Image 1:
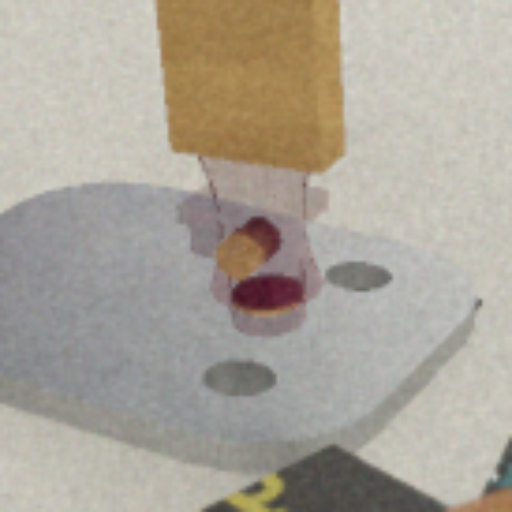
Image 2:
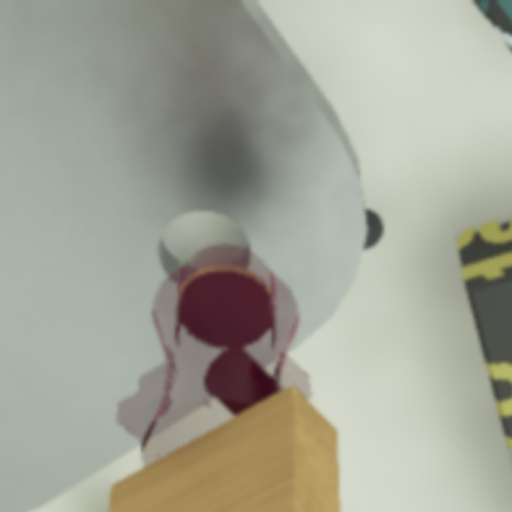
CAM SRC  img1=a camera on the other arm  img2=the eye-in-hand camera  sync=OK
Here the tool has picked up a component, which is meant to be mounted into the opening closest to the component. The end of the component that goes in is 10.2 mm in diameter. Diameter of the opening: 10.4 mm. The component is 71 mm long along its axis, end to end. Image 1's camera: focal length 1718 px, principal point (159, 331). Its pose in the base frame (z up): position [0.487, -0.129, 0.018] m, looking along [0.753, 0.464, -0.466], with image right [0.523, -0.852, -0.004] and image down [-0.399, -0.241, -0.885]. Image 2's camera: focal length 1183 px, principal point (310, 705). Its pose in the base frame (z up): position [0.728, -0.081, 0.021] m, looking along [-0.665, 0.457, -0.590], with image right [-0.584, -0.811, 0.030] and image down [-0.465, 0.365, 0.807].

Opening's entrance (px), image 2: (204, 254)
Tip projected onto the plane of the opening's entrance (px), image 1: (267, 383)
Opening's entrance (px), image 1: (239, 378)

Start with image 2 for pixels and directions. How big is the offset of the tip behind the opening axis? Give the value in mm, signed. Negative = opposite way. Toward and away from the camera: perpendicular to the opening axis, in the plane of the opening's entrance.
-3
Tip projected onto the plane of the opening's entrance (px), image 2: (228, 230)

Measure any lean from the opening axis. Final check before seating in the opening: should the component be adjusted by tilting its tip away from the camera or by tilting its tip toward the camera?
It should be adjusted by tilting its tip 5° away from the camera.

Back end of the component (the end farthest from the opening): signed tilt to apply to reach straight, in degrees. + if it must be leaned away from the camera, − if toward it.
-5°
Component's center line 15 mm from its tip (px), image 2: (223, 385)
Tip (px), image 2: (227, 283)
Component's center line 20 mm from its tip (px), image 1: (259, 185)
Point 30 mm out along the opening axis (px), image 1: (243, 178)
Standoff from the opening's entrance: 10 mm
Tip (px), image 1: (269, 319)

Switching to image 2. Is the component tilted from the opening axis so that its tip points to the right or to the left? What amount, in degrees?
0°

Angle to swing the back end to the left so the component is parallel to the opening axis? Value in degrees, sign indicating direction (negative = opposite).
0

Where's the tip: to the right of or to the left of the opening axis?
Right

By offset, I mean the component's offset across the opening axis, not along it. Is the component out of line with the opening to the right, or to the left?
right
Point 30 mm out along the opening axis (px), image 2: (197, 432)

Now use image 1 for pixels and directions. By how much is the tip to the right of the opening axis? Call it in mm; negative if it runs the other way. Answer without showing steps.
4

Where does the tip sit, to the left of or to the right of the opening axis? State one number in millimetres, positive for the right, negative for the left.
4
